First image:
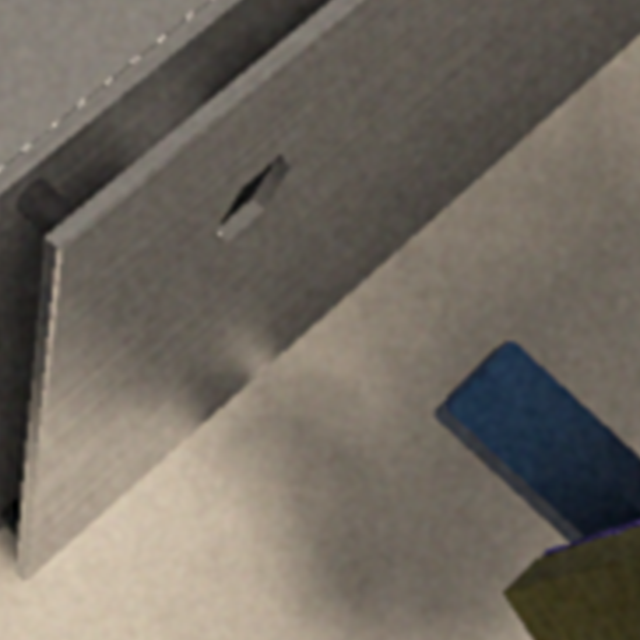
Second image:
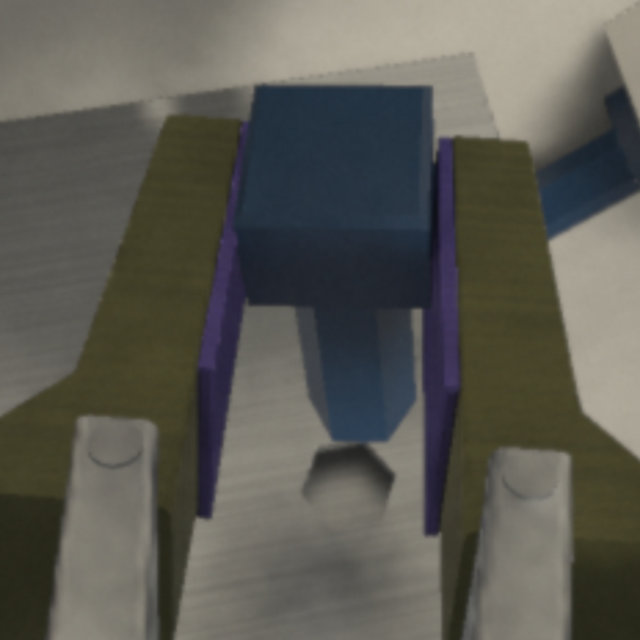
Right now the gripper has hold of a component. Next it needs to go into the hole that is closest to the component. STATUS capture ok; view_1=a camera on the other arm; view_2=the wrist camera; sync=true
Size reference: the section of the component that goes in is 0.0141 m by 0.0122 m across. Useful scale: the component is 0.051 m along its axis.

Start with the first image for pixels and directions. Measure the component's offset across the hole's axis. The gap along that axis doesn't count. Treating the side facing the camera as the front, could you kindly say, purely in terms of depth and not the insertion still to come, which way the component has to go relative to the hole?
Toward the back

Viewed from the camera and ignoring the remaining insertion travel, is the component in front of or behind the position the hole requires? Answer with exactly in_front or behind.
in_front

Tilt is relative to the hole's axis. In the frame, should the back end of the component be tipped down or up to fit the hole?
up

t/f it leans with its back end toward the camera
false

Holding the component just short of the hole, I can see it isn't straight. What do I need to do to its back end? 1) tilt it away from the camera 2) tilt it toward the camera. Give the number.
2
